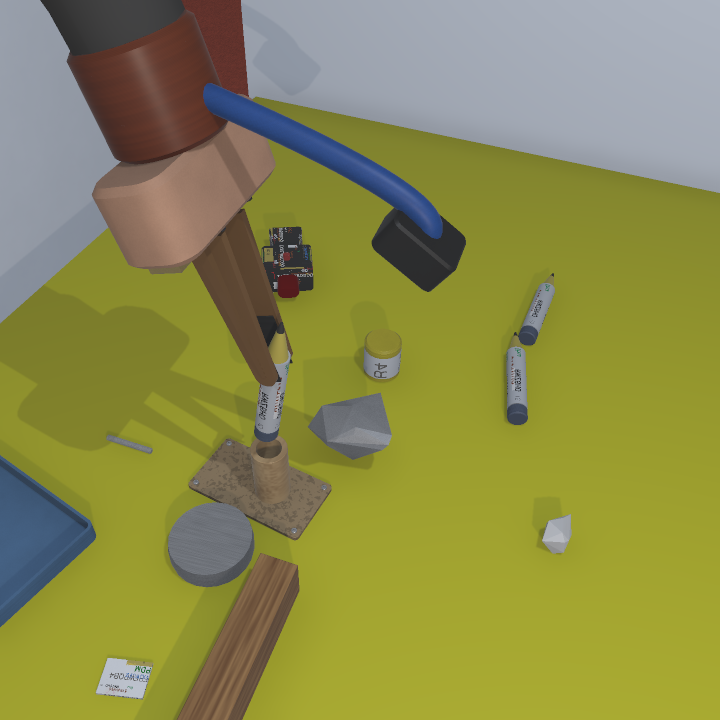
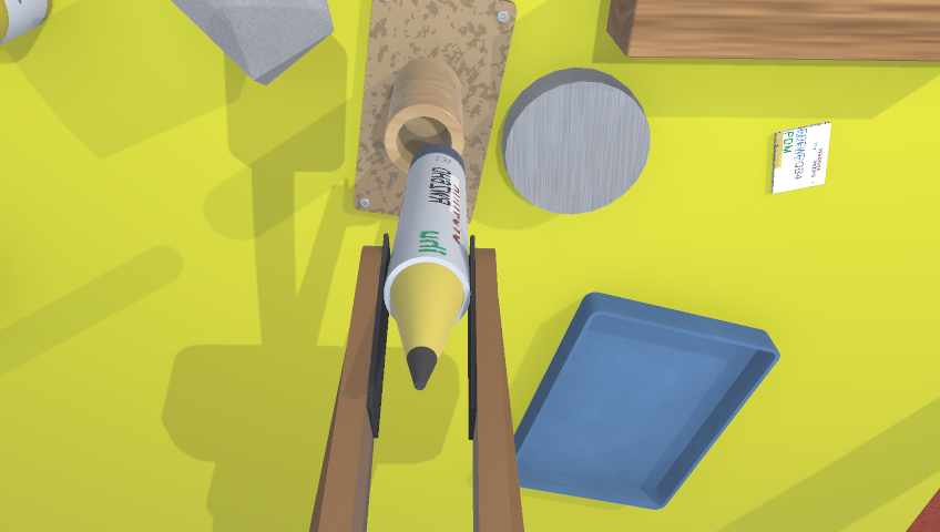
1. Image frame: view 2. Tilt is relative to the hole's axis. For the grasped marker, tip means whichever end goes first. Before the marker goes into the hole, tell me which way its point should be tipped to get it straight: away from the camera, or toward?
Toward
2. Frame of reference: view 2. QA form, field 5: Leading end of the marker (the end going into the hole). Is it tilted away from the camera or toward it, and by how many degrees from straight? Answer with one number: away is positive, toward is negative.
9°
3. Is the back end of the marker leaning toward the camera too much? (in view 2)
Yes
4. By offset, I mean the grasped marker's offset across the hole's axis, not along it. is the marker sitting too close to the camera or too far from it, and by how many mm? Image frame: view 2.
too close to the camera, 2 mm
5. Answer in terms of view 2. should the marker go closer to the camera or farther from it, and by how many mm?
farther from the camera, 2 mm
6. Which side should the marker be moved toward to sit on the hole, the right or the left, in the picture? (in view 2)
left
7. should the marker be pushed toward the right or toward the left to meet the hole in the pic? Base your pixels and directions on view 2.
toward the left
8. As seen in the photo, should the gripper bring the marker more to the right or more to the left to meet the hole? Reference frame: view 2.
It should bring it more to the left.
